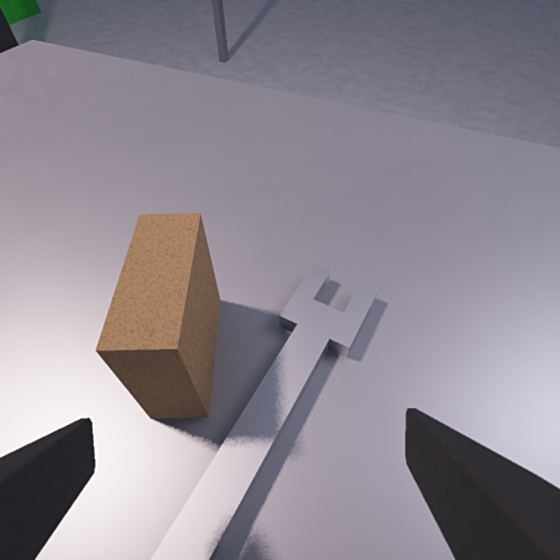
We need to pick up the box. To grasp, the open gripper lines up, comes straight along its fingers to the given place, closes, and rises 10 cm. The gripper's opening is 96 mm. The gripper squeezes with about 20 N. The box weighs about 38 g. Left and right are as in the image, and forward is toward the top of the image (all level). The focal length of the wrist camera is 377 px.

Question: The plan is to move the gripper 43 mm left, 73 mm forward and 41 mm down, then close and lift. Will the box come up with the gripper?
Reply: Yes.

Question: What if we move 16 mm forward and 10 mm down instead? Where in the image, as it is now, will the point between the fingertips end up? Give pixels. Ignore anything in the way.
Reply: (254, 400)

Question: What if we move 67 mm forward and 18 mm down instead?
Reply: (260, 298)

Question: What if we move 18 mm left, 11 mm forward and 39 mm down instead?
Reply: (213, 440)

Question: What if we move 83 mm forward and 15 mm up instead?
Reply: (257, 221)

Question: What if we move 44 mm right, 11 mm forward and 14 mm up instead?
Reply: (396, 385)

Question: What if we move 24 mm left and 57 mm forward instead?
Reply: (197, 292)

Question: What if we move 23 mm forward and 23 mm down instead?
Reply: (257, 395)
